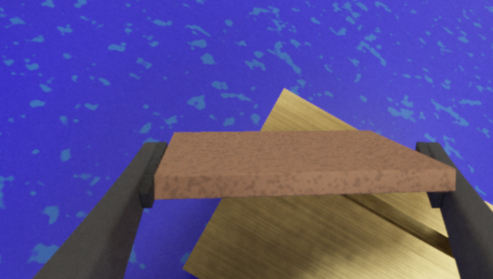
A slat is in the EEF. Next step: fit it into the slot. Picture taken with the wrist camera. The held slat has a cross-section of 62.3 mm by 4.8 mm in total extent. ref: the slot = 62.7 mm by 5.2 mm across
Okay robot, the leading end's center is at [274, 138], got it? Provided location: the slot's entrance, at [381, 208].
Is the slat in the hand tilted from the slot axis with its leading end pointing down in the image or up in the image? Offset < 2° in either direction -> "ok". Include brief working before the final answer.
Leading end at [274, 138]
50 mm back along its center line: [302, 172]
If it were straight, that would be at [266, 138]
The difference has a component of 34.4 px down in the image
At about 4.5 px/mm, that's 34.4 / 4.5 = 7.6 mm
Its back end leans asin(7.6 / 50) = 9° that way, so its leading end points up in the image
Answer: Up

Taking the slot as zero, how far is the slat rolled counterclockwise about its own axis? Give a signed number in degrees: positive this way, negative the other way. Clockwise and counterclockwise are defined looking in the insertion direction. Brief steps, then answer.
Across its leading end, its midline runs from [174, 139] to [369, 137]
Matched to the slot, that would run from [187, 90] to [356, 183]
So it's rolled about 29° counterclockwise
Answer: 29

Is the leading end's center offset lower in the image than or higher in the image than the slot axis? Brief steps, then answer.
Leading end at [274, 138], slot at [381, 208]
Gap along the axis ≈ 5.4 mm
Pushed straight in, it lands at [275, 138]
Its miss has a component of 70.4 px up in the image
Scale that way ≈ 3.07 px/mm
Offset = 70.4 / 3.07 = 22.9 mm
Answer: Higher

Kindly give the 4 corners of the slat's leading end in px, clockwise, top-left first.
[174, 132], [369, 130], [369, 144], [174, 147]

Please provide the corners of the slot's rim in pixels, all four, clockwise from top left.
[301, 154], [469, 249], [461, 263], [293, 168]

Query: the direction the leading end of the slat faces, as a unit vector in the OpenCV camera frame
[-0.16, -0.12, 0.98]

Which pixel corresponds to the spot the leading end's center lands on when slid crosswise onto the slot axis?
[384, 211]
